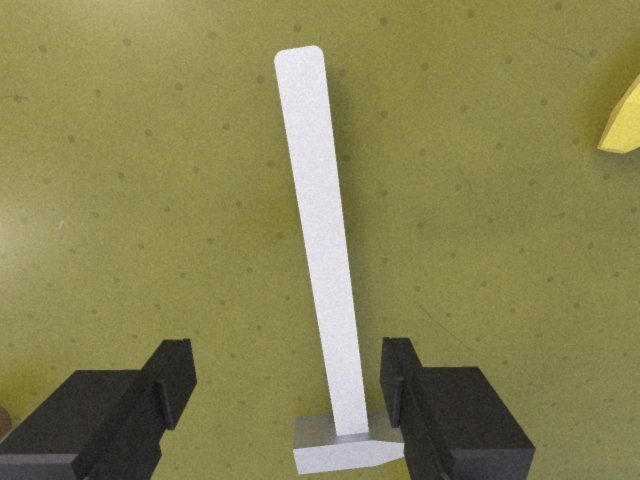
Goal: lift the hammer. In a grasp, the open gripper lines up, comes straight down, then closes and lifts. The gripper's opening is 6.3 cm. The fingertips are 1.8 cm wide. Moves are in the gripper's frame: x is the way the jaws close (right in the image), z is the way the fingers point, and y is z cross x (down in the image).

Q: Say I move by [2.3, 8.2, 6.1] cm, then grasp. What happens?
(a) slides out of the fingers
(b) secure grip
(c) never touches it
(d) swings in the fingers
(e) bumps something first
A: b

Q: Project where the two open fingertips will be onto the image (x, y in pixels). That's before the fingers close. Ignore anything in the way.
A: [288, 400] and [389, 399]

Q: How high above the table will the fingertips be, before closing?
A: 0.9 cm
